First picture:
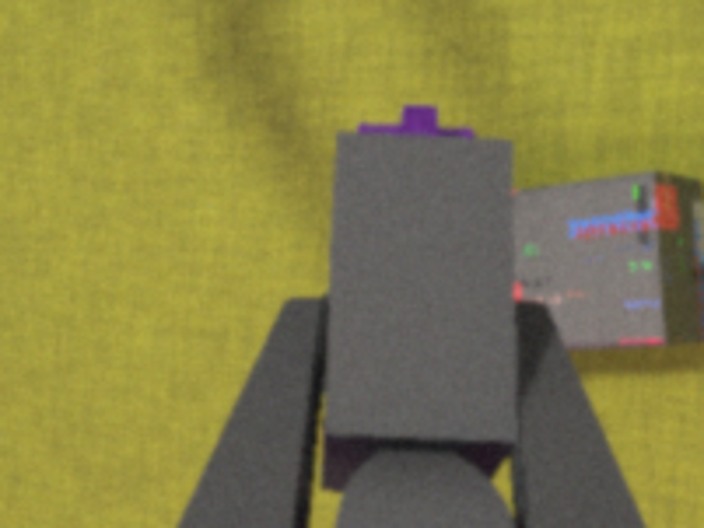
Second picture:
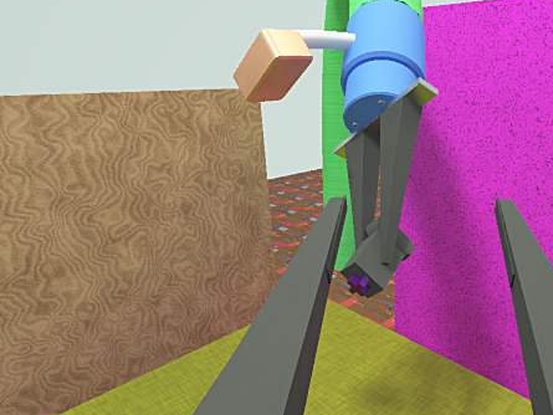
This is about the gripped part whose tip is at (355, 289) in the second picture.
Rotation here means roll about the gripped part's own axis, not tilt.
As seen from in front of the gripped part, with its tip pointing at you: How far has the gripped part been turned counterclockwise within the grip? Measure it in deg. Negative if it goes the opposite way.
5
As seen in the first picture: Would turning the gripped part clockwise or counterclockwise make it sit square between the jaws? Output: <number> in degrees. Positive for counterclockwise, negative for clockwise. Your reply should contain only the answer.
5
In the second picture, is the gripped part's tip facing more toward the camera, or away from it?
Toward
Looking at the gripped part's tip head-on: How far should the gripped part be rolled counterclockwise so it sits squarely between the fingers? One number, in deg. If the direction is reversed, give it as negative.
-5
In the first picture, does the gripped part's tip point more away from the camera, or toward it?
Away
